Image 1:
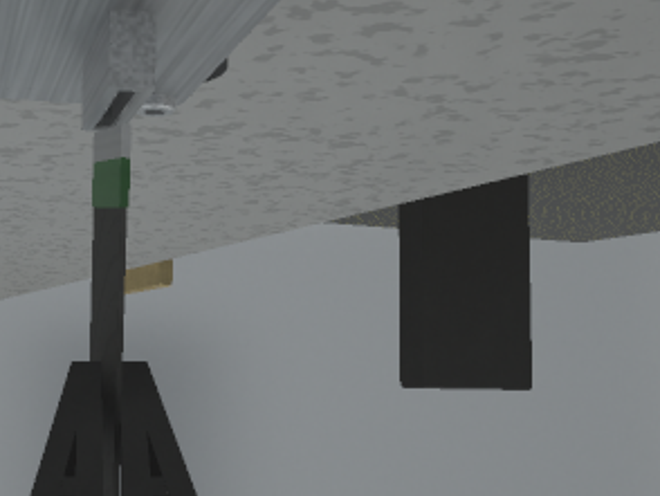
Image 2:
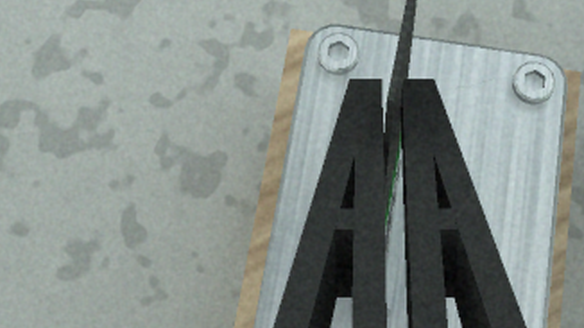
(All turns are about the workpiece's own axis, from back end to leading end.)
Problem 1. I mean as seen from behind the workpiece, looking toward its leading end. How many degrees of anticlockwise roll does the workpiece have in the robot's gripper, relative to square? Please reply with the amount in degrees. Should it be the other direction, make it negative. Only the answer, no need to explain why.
-10.5
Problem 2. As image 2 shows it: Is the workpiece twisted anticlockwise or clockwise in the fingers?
Clockwise
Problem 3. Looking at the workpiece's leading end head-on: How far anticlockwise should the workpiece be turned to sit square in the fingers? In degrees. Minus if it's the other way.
-10.5
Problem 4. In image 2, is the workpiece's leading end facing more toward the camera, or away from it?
Away
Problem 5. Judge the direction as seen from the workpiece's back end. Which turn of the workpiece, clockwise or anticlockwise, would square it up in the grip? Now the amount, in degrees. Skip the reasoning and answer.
Anticlockwise, 10.5 deg
